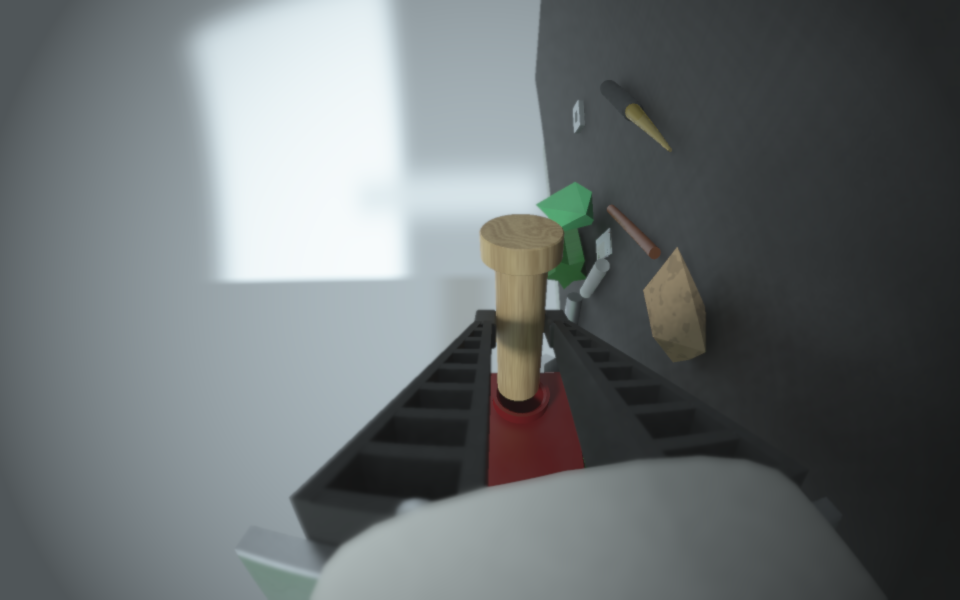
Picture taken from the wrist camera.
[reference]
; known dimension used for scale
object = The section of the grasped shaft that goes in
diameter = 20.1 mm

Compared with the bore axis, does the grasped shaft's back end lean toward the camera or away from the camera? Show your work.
If it were straight, the grasped shaft would be seen about 38° from end-on
It's seen about 40° from end-on
Its back end leans 40 - 38 = 2° away from the camera, so its tip points toward the camera
Answer: away
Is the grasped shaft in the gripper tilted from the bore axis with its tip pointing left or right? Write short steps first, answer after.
Tip at (518, 387)
50 mm back along its center line: (520, 305)
If it were straight, that would be at (523, 308)
The difference has a component of 3.3 px left
At about 2.5 px/mm, that's 3.3 / 2.5 = 1.3 mm
Its back end leans asin(1.3 / 50) = 1° that way, so its tip points right
Answer: right
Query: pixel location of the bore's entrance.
(521, 393)
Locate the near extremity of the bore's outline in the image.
(519, 411)
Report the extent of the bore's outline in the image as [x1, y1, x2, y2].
[499, 376, 543, 411]
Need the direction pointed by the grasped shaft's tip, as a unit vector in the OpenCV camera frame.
[0.05, 0.81, 0.59]
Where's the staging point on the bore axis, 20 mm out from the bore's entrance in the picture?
(523, 366)
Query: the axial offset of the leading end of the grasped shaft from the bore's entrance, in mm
3.4 mm
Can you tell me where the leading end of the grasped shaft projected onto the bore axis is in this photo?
(521, 388)
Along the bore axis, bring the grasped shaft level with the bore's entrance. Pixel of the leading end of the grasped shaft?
(517, 391)
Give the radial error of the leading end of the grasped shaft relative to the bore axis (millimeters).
2.0 mm
